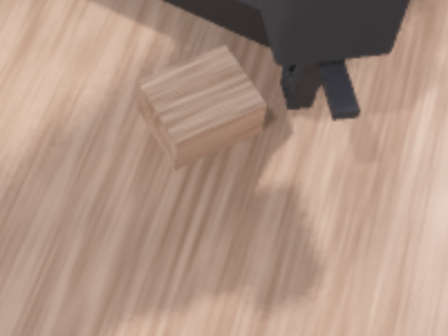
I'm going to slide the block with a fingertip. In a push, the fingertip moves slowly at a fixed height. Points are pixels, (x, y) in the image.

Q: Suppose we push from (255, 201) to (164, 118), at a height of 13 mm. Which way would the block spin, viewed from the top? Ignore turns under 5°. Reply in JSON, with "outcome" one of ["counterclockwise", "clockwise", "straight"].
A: {"outcome": "clockwise"}
